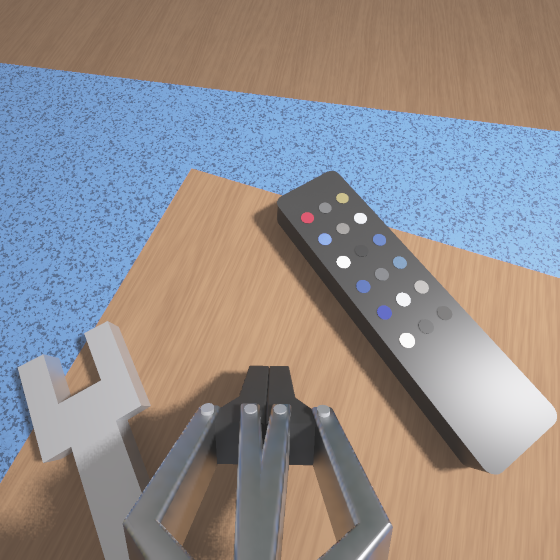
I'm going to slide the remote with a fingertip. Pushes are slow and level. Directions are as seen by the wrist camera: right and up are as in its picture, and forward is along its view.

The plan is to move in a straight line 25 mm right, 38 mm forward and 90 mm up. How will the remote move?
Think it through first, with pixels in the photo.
The push goes from (269, 383) to (314, 205).
In the photo, it goes mostly up.
The center of mass is at (391, 298).
The push's line passes left of the center of mass.
Pushing up, left of the center of mass, turns it clockwise.
Answer: It slides, and turns clockwise by about 15° (seen from above).
